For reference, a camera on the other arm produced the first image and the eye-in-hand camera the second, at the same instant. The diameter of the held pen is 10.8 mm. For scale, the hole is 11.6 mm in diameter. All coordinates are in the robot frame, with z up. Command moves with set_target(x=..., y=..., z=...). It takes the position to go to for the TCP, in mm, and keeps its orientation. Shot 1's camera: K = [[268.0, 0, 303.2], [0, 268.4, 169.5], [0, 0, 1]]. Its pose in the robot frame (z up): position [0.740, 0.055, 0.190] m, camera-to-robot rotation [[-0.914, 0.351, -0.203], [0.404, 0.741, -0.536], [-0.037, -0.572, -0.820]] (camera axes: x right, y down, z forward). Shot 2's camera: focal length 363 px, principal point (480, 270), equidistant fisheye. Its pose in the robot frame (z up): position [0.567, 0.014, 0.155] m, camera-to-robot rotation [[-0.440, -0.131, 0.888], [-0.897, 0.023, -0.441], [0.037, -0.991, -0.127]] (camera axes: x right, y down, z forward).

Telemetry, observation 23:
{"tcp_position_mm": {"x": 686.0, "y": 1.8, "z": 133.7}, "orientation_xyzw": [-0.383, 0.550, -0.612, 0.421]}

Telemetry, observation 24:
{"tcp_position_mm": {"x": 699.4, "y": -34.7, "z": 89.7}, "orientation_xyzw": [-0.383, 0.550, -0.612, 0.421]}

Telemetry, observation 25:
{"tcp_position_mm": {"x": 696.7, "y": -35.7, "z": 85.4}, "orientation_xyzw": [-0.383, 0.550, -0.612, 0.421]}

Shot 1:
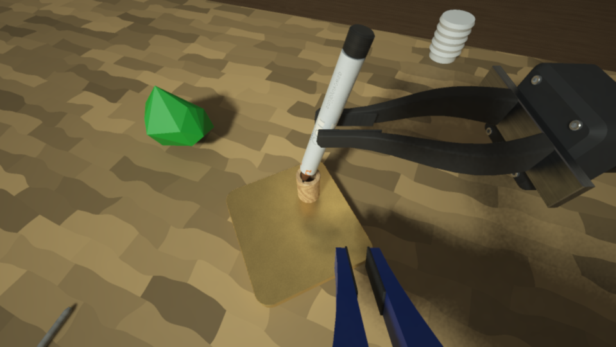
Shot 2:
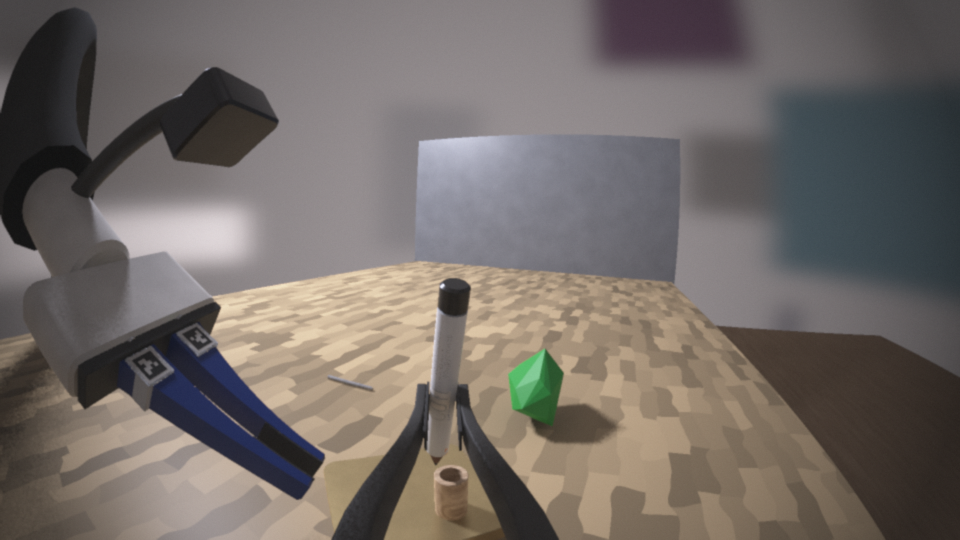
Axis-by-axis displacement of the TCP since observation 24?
{"x": -2.7, "y": -1.0, "z": -4.3}
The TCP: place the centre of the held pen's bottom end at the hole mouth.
set_target(x=690.4, y=-41.4, z=81.9)
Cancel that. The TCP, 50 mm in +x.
set_target(x=746.7, y=-35.7, z=85.4)
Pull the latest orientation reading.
[-0.383, 0.550, -0.612, 0.421]
